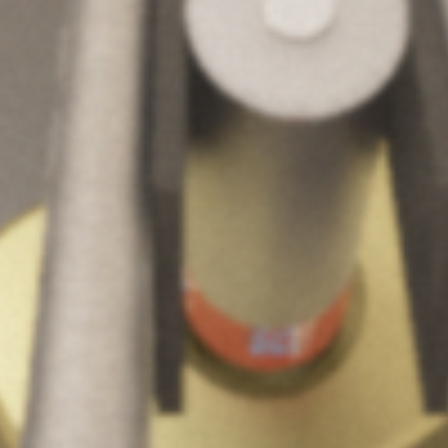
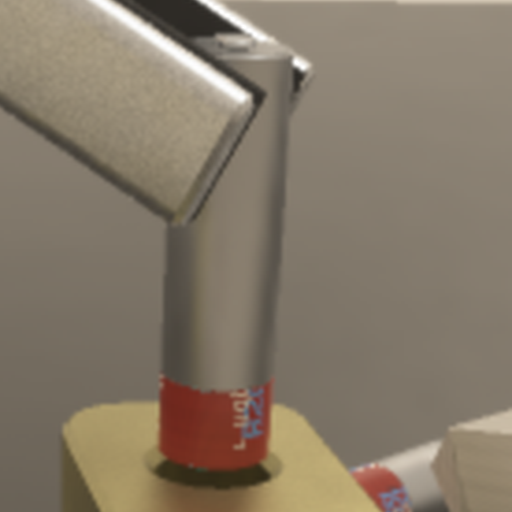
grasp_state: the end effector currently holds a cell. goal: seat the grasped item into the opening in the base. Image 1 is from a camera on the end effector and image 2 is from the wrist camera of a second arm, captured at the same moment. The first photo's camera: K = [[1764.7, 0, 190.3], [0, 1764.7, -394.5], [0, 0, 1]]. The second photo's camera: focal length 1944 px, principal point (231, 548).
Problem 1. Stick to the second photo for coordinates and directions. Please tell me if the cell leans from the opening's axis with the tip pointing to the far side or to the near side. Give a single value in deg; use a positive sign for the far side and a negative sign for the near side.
0
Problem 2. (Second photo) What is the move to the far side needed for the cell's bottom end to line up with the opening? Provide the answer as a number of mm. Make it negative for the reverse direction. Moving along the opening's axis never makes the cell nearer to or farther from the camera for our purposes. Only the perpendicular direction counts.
0.2
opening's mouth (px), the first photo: (262, 290)
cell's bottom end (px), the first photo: (265, 283)
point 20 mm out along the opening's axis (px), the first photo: (270, 223)
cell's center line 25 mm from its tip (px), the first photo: (275, 197)
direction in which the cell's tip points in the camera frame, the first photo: [-0.01, 0.64, 0.77]
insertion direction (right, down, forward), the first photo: [-0.01, 0.64, 0.77]
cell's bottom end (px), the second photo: (213, 450)
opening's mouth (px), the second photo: (212, 462)
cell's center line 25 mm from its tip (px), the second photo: (220, 303)
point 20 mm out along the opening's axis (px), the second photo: (219, 345)
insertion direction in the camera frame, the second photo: [-0.05, 0.92, 0.40]
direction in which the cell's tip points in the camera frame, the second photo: [-0.05, 0.91, 0.40]
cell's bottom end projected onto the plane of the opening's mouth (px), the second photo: (212, 462)
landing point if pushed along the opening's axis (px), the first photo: (264, 290)
